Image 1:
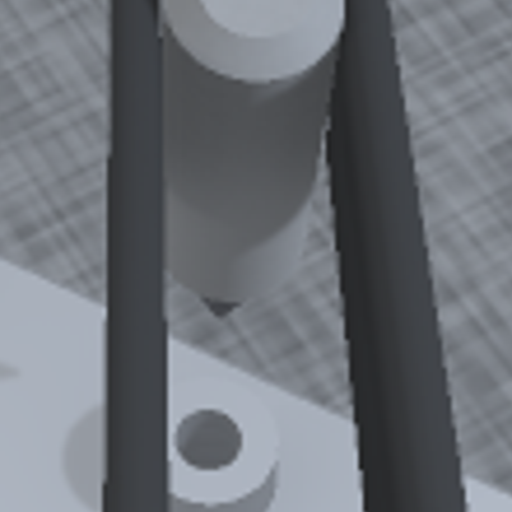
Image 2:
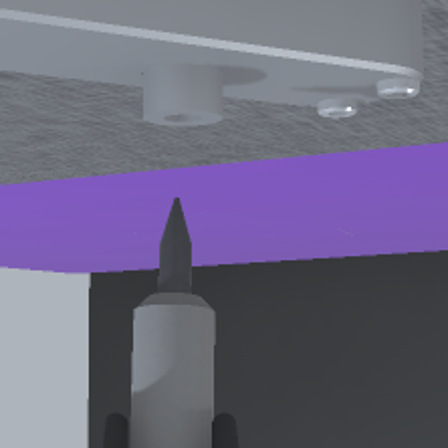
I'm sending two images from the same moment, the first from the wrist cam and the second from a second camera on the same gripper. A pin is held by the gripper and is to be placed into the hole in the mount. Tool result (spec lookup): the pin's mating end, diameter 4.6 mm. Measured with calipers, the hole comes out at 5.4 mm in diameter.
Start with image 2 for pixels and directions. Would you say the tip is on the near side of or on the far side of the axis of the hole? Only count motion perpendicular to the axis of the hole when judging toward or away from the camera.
far side
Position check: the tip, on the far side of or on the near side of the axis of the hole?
far side
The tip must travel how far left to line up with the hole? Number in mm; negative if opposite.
-0.9
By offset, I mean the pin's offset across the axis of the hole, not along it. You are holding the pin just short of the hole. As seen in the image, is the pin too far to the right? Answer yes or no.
No
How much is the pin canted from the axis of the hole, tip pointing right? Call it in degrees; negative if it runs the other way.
+1.3
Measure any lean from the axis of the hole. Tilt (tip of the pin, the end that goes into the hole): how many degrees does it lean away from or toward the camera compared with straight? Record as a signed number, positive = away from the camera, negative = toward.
7.4°
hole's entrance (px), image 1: (208, 439)
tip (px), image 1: (219, 315)
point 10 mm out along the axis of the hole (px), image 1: (210, 379)
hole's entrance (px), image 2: (182, 118)
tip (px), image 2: (176, 197)
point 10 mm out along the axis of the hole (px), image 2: (182, 189)
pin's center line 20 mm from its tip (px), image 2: (173, 337)
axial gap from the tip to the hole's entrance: 10.5 mm
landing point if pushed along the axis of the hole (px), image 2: (176, 125)
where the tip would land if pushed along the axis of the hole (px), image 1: (217, 379)
